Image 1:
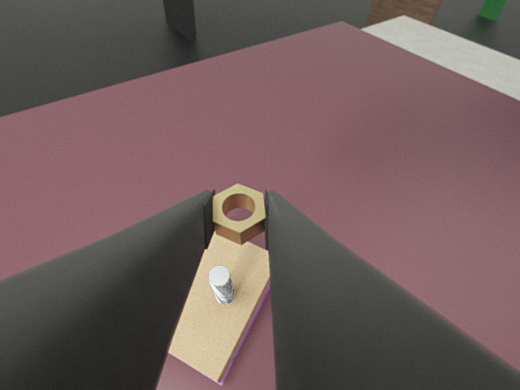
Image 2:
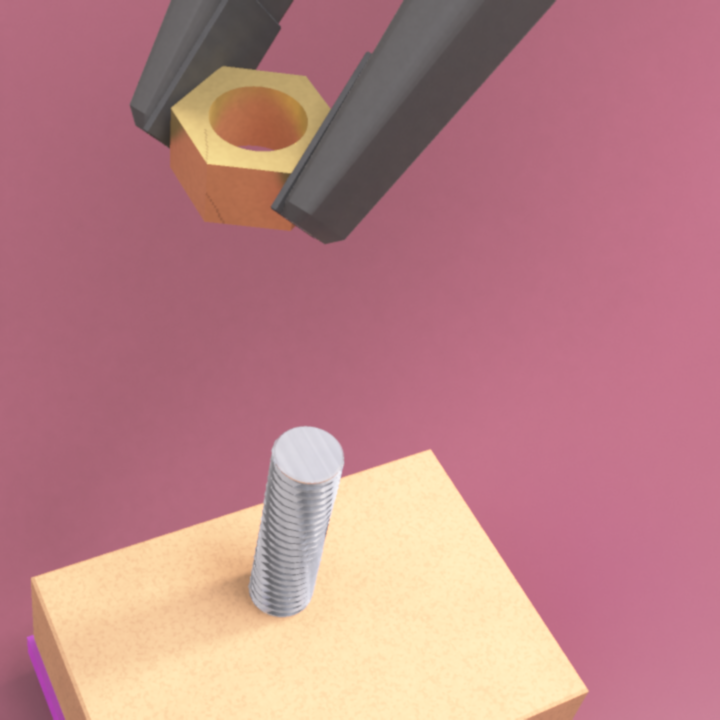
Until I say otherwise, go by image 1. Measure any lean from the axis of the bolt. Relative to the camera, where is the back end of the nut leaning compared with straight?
Away from the camera

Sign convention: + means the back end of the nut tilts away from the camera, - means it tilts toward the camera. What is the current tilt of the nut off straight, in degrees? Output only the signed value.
+3.1

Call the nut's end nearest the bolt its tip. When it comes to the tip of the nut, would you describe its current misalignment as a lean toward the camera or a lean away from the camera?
Toward

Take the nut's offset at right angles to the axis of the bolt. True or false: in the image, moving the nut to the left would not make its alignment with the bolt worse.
True

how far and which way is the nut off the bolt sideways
15 mm right

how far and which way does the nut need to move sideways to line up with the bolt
15 mm left

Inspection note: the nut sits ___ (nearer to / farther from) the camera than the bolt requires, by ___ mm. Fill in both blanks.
Farther from, 1 mm

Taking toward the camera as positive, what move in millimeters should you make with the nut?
1 mm

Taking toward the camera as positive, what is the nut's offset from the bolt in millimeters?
-1 mm
